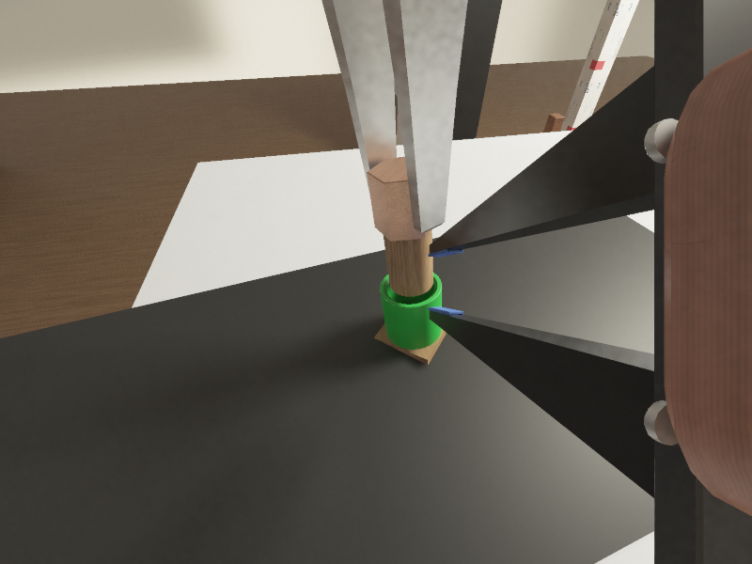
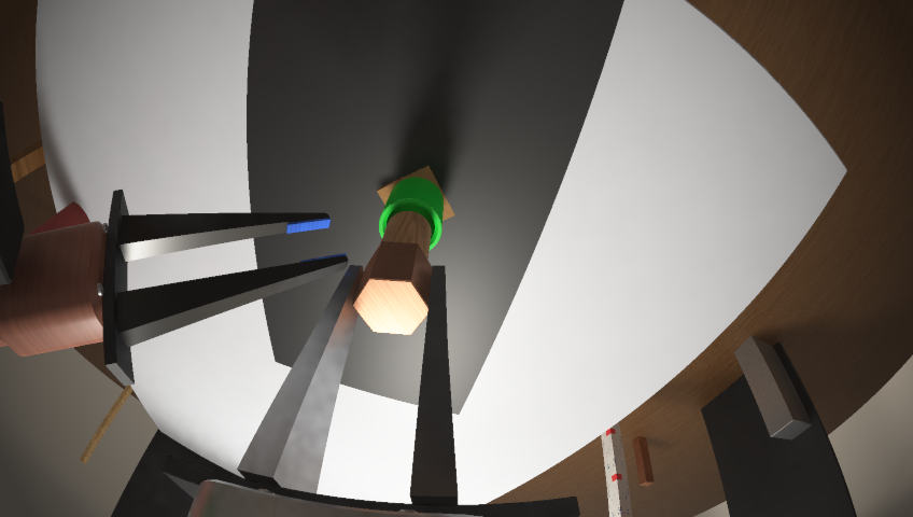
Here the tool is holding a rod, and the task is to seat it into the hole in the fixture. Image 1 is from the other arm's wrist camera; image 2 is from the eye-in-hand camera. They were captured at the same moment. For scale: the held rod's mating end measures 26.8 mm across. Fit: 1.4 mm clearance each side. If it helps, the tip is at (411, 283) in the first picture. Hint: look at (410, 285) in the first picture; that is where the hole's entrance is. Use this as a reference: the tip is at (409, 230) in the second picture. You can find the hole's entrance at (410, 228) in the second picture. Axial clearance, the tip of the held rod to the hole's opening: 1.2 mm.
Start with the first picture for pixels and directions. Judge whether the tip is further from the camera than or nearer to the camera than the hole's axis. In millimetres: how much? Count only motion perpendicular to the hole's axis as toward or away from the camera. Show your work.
The first picture: tip at (411, 283), hole at (410, 285)
The second picture: tip at (409, 230), hole at (410, 228)
Let g be the gap along the axis, d the offset away from the first picture's camera, and s the offset to the right in the first picture
s ≈ 0.8 mm
In the first picture it looks 0.9 mm out along the axis: 0.76 g + 0.66 d = 0.9
In the second picture it looks -0.3 mm across the axis (right is positive): 0.95 d - 0.32 s = -0.3
Solving: g = 1.2 mm, d = 0.0 mm
Answer: 0.0 mm
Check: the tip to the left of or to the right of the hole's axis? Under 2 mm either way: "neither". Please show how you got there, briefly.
Tip at (411, 283), hole at (410, 285)
Gap along the axis ≈ 1.2 mm
Pushed straight in, it lands at (411, 285)
Its miss has a component of 1.3 px to the right
Scale that way ≈ 1.62 px/mm
Offset = 1.3 / 1.62 = 0.8 mm
Answer: neither
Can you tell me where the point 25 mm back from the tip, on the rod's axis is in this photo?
(408, 250)
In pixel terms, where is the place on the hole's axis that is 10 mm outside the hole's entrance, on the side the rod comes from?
(409, 272)
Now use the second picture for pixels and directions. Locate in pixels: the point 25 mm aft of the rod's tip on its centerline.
(404, 251)
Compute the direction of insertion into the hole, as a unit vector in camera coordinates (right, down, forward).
[0.00, -0.51, 0.86]
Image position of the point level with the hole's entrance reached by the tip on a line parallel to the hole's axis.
(409, 229)
